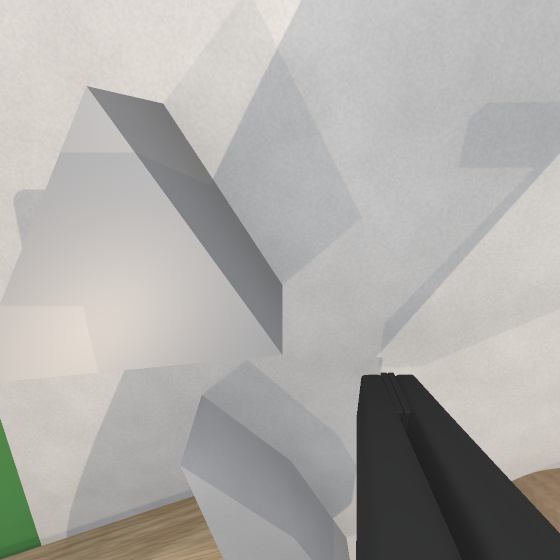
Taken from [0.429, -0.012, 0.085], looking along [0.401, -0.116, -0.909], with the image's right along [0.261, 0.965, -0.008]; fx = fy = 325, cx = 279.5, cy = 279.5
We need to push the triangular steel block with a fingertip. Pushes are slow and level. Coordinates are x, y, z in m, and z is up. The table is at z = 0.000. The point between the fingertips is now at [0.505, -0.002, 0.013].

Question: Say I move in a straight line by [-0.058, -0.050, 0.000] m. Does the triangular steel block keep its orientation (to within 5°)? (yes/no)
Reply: no
